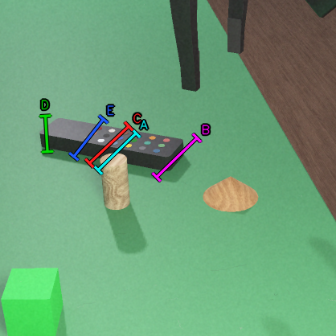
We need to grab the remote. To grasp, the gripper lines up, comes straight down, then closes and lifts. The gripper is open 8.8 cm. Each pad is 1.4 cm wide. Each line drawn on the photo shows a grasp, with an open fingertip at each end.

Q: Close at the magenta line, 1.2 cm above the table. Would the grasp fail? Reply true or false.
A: true
